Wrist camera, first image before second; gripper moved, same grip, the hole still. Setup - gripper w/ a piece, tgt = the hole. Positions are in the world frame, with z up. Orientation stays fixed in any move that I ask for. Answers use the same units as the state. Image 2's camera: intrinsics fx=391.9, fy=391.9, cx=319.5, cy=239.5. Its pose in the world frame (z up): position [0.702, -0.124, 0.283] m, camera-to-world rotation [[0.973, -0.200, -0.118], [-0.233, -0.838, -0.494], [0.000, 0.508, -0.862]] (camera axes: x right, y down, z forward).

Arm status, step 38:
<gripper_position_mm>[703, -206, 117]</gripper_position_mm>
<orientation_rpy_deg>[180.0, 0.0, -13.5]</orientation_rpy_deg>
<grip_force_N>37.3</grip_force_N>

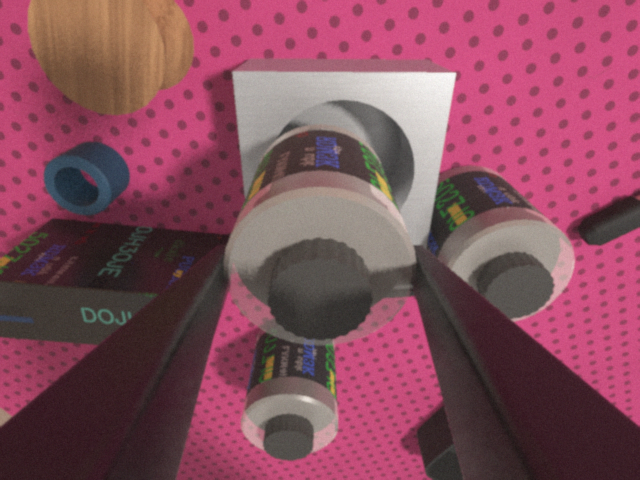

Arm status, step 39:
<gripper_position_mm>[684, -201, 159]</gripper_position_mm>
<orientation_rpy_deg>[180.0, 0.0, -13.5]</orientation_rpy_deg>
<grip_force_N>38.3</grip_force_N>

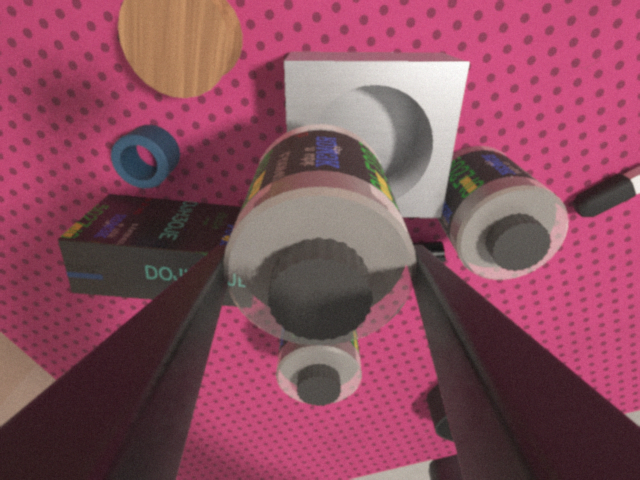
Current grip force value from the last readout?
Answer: 38.3 N
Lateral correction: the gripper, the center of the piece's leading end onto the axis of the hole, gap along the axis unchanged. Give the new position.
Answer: [715, -202, 159]
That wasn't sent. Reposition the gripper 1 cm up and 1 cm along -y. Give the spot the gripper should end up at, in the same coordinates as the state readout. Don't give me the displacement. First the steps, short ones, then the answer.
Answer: Now at [684, -201, 159]
Move by [0, -10, 10]
x: 684 + 0 = 684
y: -201 - 10 = -211
z: 159 + 10 = 169
So: [684, -211, 169]
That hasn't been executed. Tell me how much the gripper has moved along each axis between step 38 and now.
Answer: [-19, 5, 42]
